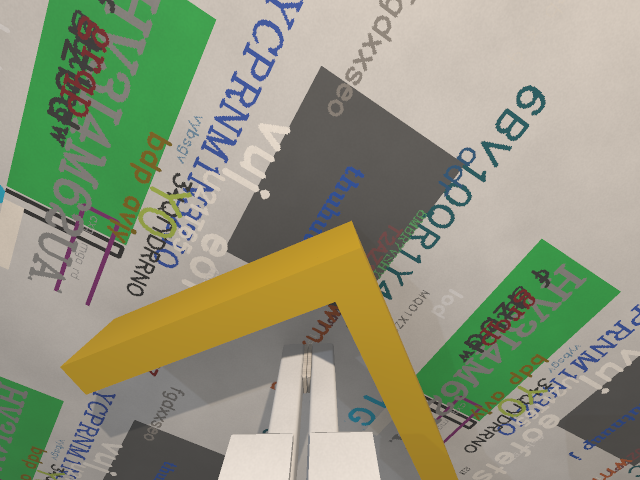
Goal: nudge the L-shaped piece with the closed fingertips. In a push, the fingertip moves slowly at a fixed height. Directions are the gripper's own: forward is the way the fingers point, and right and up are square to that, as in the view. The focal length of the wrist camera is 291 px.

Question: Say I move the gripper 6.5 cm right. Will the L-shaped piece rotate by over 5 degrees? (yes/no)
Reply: yes

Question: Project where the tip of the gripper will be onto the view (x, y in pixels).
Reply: (442, 348)
